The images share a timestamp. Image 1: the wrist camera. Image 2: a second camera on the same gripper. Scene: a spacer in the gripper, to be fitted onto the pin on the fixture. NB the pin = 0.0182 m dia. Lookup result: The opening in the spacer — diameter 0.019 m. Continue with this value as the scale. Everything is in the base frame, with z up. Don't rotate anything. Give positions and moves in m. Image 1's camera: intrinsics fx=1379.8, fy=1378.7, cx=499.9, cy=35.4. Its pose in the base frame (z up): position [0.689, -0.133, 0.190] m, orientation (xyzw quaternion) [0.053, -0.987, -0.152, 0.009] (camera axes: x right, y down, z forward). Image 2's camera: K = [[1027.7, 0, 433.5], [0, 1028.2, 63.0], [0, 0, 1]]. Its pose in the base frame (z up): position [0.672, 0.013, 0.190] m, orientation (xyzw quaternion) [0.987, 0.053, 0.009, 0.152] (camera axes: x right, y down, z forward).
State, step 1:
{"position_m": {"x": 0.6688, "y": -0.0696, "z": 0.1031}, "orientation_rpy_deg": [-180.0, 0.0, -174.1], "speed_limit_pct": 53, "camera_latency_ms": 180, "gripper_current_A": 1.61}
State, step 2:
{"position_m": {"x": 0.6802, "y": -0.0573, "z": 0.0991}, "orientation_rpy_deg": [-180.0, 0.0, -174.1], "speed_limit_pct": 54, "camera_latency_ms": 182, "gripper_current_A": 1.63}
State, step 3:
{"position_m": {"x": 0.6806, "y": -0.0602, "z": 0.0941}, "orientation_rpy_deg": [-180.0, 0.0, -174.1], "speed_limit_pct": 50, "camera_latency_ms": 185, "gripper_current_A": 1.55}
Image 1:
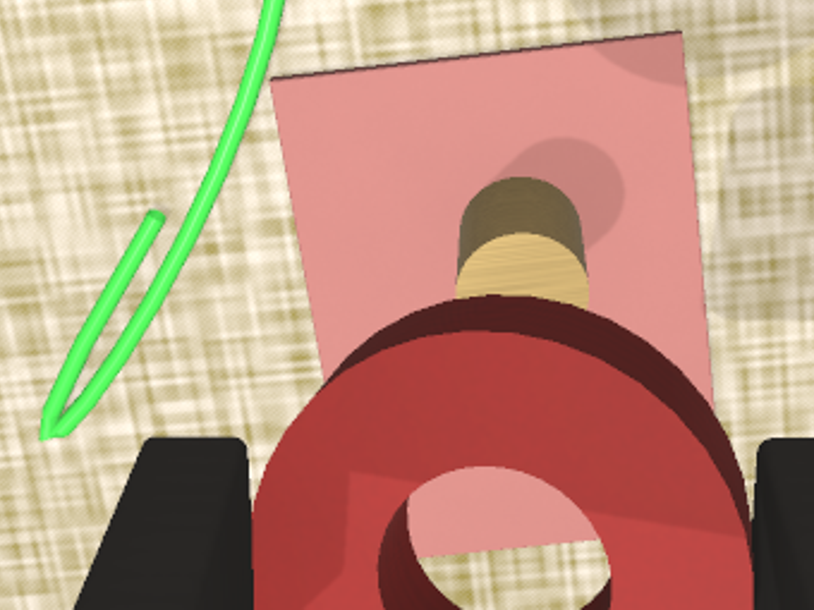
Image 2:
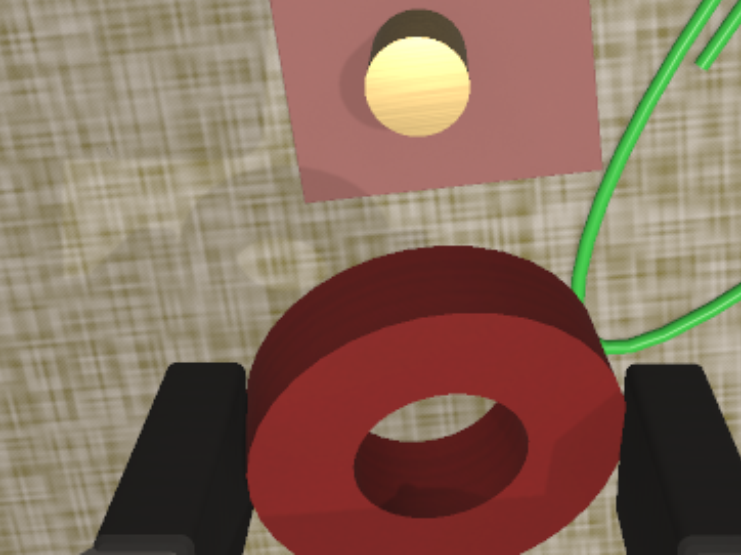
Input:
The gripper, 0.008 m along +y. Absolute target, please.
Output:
{"x": 0.6806, "y": -0.0522, "z": 0.0941}

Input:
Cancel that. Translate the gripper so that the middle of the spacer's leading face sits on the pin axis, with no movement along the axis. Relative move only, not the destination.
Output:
{"x": -0.0034, "y": 0.0131, "z": 0.0000}

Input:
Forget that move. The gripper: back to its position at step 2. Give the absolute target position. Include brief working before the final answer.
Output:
Now at {"x": 0.6806, "y": -0.0602, "z": 0.0941}
Move by {"x": -0.0004, "y": 0.0029, "z": 0.0050}
x: 0.6806 - 0.0004 = 0.6802
y: -0.0602 + 0.0029 = -0.0573
z: 0.0941 + 0.0050 = 0.0991
So: {"x": 0.6802, "y": -0.0573, "z": 0.0991}
